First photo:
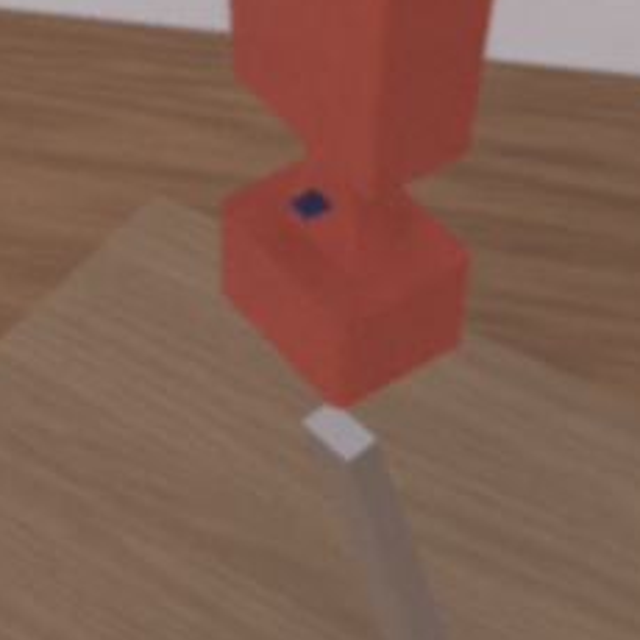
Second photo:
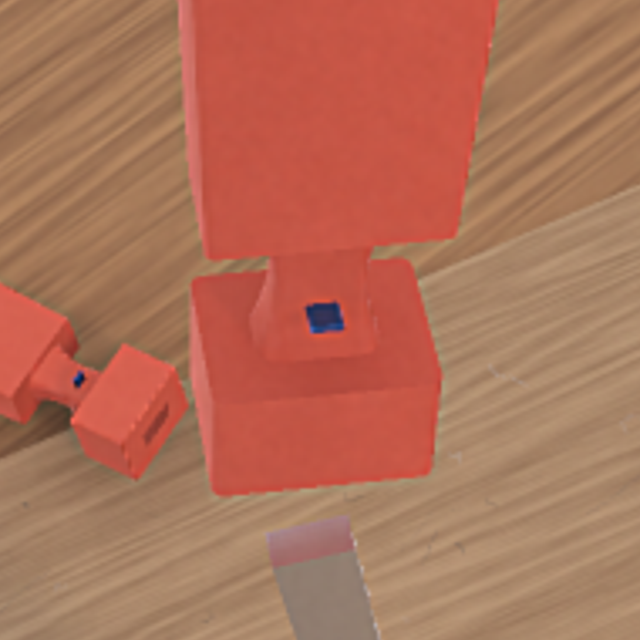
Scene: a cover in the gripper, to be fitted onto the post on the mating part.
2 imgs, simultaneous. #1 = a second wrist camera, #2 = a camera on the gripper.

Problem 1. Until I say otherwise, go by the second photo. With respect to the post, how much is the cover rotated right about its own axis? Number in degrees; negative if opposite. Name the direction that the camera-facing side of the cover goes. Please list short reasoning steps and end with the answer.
Across its bottom, its midline runs from (200, 435) to (417, 414)
Matched to the post, that would run from (200, 436) to (417, 413)
So it's rolled about 0°
=> 0
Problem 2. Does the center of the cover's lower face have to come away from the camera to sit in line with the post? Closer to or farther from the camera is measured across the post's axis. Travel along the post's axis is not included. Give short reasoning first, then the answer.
The second photo: bottom at (309, 424), post at (310, 541)
The first photo: bottom at (339, 317), post at (339, 430)
Let g be the gap along the axis, d the offset away from the second photo's camera, and s the offset to the right in the second photo
s ≈ 2.2 mm
In the second photo it looks 7.7 mm out along the axis: 0.47 g + 0.88 d - 0.01 s = 7.7
In the first photo it looks 7.9 mm out along the axis: 0.7 g + 0.31 d - 0.64 s = 7.9
Solving: g = 12.3 mm, d = 2.2 mm
=> No
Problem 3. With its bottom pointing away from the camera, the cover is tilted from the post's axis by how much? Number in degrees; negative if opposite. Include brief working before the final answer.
If it were straight, the cover would be seen about 31° from end-on
It's seen about 42° from end-on
Its tail end leans 42 - 31 = 11° away from the camera, so its bottom points toward the camera
=> -11
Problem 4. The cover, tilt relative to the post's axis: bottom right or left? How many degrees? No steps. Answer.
Left, 12°
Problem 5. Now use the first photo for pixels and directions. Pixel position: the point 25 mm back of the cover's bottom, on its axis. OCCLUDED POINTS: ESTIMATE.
(351, 60)
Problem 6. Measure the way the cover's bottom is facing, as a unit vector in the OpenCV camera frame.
[-0.01, 0.64, 0.77]
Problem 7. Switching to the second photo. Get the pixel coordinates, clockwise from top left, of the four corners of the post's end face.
(265, 532), (347, 514), (355, 549), (272, 568)
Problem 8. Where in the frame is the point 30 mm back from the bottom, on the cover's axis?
(327, 83)
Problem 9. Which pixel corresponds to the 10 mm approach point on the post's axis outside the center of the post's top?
(290, 476)
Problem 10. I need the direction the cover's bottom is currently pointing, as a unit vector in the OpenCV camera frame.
[-0.01, 0.64, 0.77]
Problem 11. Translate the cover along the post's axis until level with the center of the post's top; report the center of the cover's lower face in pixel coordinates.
(332, 507)
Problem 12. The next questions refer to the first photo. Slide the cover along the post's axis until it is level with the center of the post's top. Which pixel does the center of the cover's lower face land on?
(377, 426)
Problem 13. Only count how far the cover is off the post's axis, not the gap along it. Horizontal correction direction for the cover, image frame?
left
